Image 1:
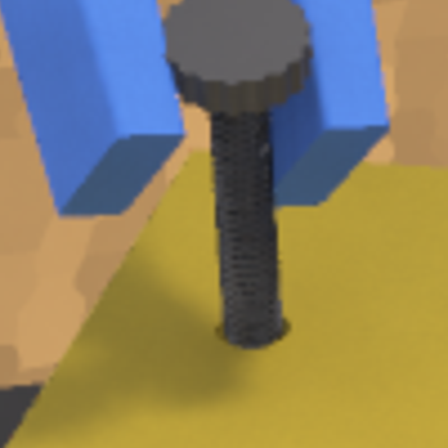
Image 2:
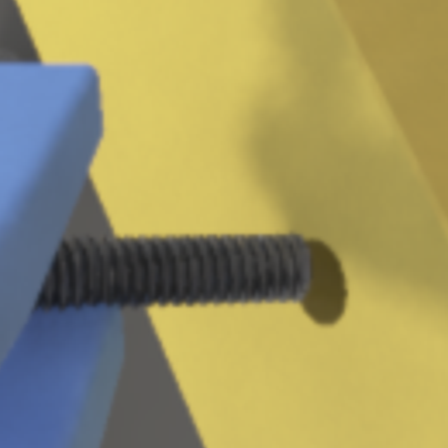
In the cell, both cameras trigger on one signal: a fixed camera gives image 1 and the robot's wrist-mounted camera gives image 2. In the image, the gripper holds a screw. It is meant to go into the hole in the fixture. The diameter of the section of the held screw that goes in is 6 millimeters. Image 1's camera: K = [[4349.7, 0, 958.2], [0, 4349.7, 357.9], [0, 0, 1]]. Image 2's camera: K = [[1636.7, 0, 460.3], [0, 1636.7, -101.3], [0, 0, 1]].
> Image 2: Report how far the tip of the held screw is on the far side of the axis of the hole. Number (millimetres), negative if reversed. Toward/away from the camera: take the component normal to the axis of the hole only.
1.1
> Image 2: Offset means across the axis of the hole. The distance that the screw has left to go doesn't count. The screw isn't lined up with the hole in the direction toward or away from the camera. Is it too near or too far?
Too far
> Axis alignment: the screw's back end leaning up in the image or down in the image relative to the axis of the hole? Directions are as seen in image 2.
up
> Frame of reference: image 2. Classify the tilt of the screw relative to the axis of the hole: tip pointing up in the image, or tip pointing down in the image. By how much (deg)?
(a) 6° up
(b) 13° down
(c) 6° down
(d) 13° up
b
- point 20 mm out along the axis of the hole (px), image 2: (115, 342)
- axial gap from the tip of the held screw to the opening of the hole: 0.9 mm
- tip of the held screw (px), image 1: (253, 330)
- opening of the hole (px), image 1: (253, 328)
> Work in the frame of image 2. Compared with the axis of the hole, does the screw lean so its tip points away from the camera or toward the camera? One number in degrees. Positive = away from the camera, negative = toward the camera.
-10
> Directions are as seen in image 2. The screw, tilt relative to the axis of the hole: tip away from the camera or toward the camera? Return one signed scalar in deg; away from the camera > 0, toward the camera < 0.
-10
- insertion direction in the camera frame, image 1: [-0.02, 0.87, 0.49]
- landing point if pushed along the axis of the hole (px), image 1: (253, 338)
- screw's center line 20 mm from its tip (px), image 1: (244, 186)
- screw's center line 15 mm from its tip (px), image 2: (129, 271)
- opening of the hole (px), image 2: (319, 282)
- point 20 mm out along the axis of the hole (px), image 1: (240, 152)
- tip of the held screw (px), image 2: (298, 267)
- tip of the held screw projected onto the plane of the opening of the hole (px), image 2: (306, 265)
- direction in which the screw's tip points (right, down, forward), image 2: [0.86, 0.09, 0.50]
